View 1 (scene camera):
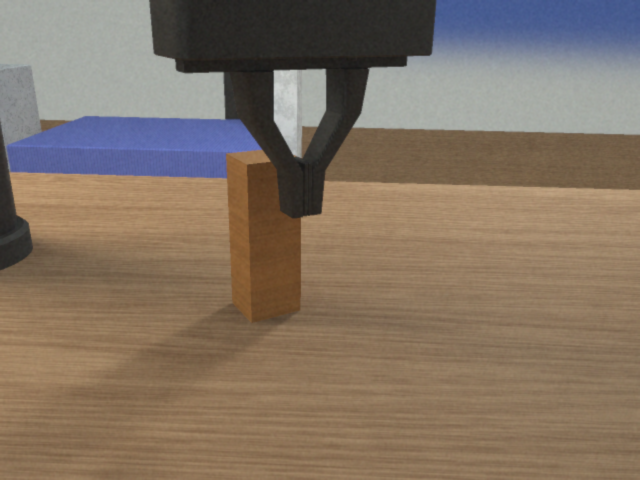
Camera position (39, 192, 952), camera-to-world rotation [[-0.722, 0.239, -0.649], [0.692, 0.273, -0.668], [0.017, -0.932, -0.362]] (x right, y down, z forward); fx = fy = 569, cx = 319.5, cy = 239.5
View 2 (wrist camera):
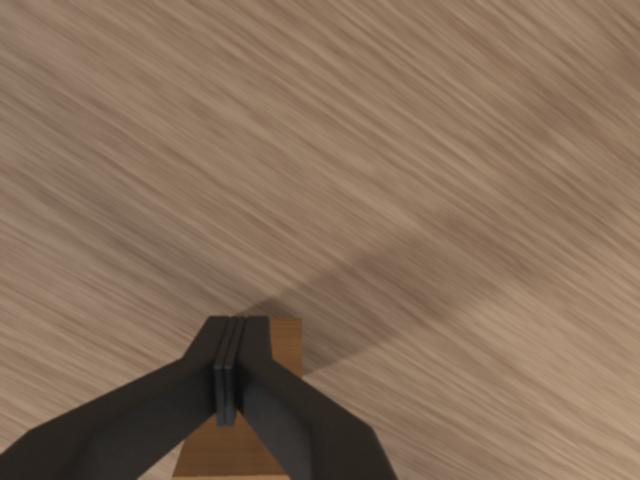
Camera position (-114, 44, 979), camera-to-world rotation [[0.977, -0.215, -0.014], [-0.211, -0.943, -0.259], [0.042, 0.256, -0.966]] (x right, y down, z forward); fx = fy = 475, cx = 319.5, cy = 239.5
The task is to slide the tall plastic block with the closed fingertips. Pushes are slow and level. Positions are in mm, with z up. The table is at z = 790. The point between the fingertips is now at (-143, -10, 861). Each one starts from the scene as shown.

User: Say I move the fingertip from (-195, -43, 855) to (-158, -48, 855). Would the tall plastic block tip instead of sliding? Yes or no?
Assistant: Yes

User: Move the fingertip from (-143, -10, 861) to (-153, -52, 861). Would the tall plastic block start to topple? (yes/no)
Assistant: yes

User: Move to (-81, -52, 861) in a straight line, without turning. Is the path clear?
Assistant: Yes
